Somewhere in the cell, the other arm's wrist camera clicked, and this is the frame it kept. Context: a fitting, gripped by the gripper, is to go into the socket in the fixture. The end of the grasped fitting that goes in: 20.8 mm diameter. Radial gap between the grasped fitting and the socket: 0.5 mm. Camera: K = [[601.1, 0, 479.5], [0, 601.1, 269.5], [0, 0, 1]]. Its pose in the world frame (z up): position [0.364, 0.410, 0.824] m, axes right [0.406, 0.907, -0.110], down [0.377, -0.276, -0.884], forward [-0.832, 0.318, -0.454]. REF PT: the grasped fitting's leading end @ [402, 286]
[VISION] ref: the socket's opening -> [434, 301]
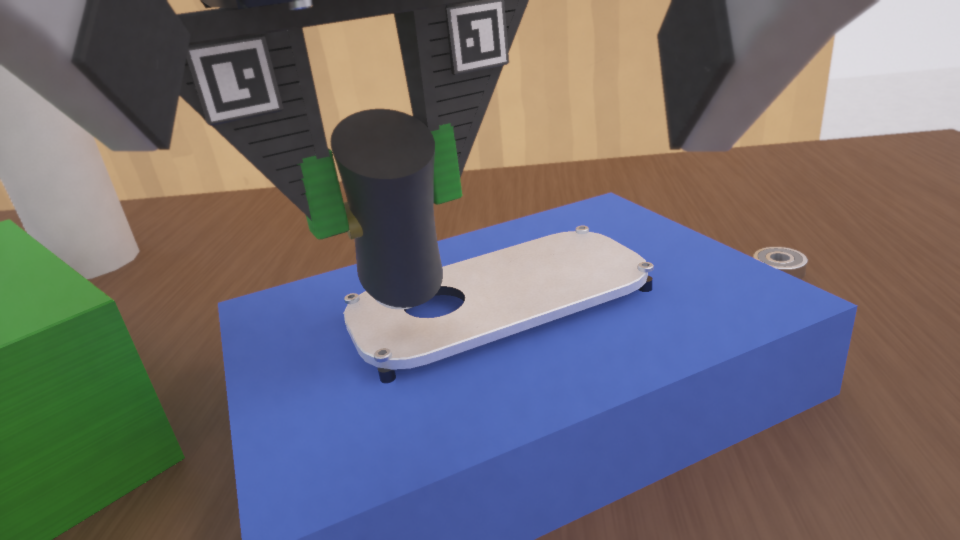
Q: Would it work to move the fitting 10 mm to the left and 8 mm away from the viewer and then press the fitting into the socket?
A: Not yet. That move goes the wrong way. Tilt the fitting's upper end 3 deg to the left and 19 deg away from the viewer, pivoting on its lower end. Move the fitting 10 mm to the right and 8 mm away from the viewer. Then push it straight in.

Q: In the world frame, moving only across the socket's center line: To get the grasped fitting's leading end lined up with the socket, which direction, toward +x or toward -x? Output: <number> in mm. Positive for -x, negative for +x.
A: 5

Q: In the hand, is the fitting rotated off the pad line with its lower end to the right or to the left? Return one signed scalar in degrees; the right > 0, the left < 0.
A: 4

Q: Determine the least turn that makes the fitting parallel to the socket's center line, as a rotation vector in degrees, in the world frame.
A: [-2, -19, 0]

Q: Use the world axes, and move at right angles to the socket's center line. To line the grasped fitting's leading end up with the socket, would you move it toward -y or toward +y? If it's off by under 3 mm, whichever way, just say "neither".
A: +y

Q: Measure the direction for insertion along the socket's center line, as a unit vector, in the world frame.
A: [0.00, 0.00, -1.00]

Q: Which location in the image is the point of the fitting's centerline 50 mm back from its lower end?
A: [384, 157]

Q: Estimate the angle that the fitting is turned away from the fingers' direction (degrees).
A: 19 deg

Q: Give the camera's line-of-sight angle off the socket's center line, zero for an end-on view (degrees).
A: 61 deg

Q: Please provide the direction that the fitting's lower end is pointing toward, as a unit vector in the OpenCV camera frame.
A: [0.00, 0.70, 0.71]

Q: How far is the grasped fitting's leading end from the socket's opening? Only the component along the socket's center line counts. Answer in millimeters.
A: 12 mm

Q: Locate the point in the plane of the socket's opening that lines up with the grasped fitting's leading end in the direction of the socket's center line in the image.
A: [408, 318]

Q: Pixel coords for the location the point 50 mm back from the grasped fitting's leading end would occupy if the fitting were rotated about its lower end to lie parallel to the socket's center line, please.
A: [372, 134]

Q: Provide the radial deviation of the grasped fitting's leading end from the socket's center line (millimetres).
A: 12 mm
